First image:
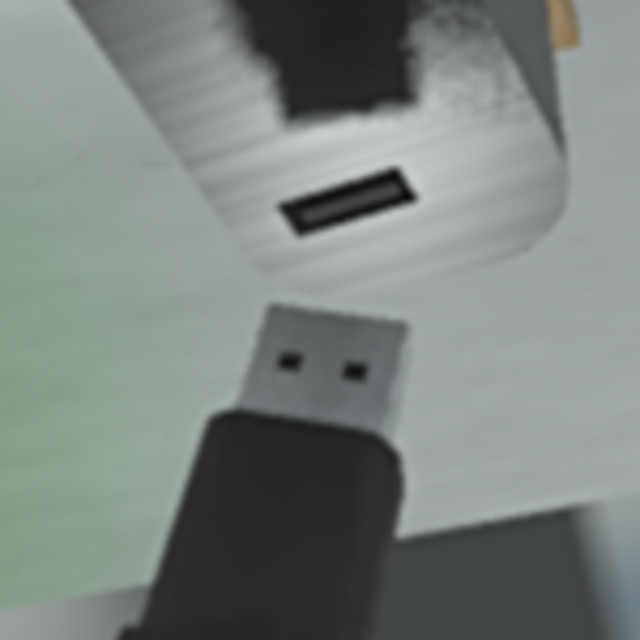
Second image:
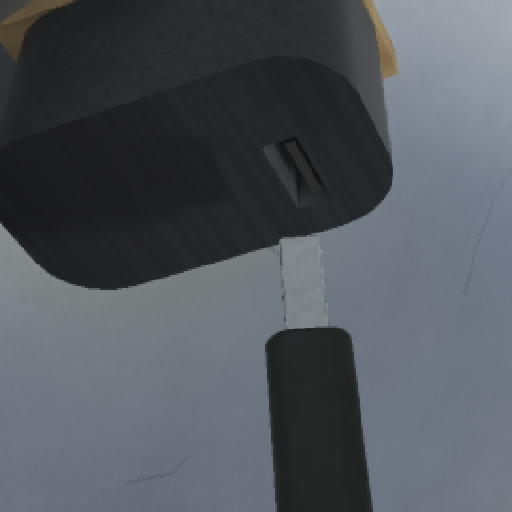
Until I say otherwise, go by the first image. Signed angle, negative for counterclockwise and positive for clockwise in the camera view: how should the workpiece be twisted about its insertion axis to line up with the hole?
-21.5°

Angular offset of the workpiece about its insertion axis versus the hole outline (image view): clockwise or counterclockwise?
clockwise

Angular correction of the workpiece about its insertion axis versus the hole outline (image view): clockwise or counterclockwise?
counterclockwise

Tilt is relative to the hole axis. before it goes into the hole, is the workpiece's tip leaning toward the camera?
yes

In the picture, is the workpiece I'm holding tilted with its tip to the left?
No

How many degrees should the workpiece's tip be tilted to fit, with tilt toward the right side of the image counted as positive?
-9.8°
